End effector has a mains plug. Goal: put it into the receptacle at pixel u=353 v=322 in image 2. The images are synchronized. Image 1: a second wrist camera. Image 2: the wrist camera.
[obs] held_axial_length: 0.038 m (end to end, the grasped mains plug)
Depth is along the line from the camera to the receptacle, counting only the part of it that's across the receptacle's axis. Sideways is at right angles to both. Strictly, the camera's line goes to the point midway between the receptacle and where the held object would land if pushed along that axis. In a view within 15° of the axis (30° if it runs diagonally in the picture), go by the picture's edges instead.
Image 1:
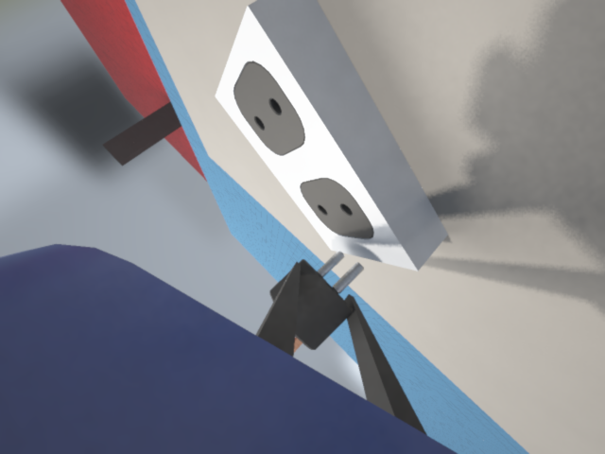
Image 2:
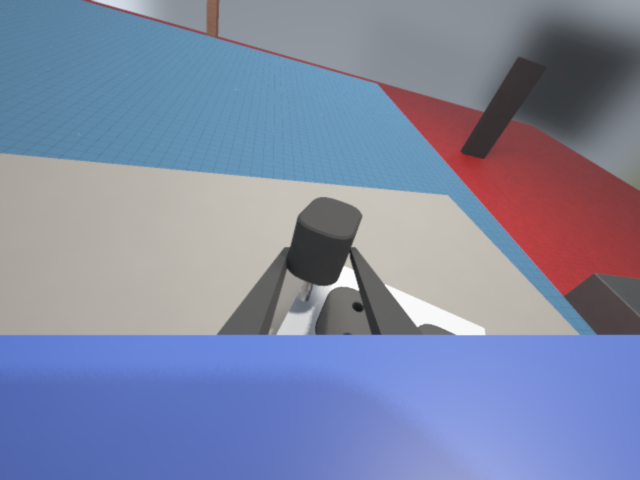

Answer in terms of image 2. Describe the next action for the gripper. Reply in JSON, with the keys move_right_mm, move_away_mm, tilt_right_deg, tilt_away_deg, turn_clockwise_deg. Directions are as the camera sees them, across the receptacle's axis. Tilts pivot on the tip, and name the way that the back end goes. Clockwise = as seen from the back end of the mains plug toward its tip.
{"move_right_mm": 24.8, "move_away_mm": -2.6, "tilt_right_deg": 4, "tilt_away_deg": -11, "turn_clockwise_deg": 0}
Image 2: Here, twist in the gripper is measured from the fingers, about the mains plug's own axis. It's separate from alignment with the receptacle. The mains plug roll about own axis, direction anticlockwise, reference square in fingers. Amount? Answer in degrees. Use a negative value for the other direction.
-16
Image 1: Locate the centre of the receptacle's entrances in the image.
[333, 210]
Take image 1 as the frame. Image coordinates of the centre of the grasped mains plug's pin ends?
[350, 258]
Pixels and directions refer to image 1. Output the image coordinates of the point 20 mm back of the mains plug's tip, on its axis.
[319, 289]
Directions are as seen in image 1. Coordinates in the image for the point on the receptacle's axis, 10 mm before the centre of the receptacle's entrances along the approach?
[317, 225]
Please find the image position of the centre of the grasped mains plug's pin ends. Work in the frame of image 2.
[310, 287]
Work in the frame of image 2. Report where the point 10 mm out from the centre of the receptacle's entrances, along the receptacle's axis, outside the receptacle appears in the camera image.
[361, 309]
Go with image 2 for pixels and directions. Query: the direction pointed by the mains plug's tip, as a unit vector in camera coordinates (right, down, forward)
[-0.25, 0.85, 0.47]
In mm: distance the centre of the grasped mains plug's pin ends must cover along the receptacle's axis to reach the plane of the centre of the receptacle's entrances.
5 mm
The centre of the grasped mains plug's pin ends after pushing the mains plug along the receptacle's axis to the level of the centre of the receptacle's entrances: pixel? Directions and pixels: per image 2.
[307, 293]
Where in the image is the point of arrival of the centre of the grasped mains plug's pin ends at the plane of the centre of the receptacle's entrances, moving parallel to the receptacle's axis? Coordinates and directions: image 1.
[357, 251]
